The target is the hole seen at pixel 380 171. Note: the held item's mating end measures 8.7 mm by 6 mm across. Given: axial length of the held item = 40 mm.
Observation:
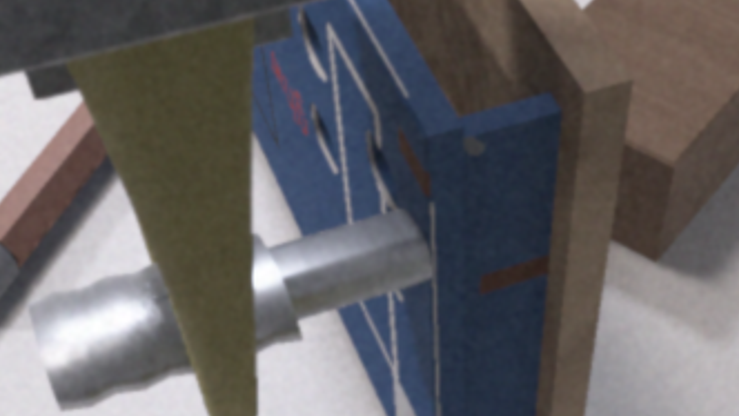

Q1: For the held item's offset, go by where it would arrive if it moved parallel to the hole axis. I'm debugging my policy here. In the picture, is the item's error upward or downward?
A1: Downward
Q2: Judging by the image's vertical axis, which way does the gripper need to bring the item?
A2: Up
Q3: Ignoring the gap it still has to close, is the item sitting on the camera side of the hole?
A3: Yes
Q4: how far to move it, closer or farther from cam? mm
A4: farther, 7.7 mm
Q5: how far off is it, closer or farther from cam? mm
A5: closer, 7.7 mm
